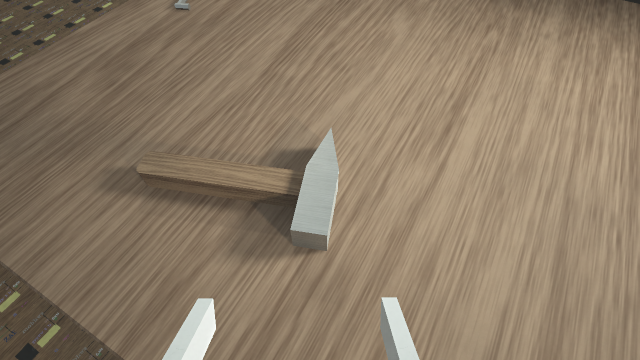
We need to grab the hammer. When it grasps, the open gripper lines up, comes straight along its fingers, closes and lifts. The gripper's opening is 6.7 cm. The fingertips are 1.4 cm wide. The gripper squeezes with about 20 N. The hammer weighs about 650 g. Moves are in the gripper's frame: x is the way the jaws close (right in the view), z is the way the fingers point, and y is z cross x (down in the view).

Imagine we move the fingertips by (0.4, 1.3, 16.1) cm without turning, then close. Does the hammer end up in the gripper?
Yes.

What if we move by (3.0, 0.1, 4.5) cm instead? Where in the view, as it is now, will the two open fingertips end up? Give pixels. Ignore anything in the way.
(297, 259) and (422, 259)

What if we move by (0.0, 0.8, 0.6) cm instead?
(221, 318) and (377, 317)
